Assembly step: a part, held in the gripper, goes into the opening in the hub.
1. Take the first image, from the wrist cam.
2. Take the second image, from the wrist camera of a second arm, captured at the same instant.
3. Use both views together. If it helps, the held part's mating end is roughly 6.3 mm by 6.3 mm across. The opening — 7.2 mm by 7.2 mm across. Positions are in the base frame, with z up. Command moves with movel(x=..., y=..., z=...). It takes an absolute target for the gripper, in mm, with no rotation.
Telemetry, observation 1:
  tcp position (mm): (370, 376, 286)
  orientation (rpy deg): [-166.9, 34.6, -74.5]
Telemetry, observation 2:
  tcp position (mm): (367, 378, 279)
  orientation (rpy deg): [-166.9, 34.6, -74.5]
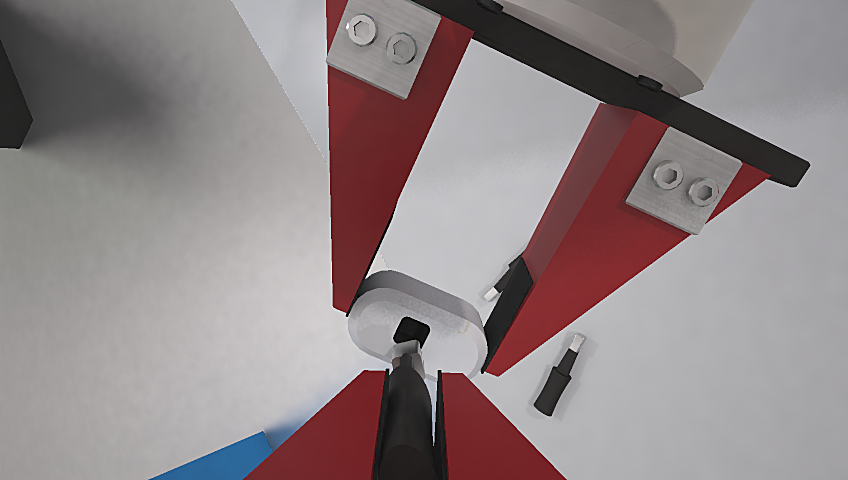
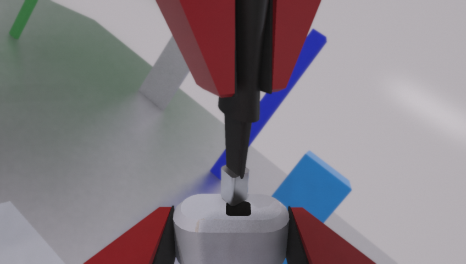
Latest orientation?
[-166.9, 34.6, -74.5]

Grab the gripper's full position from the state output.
(367, 378, 279)
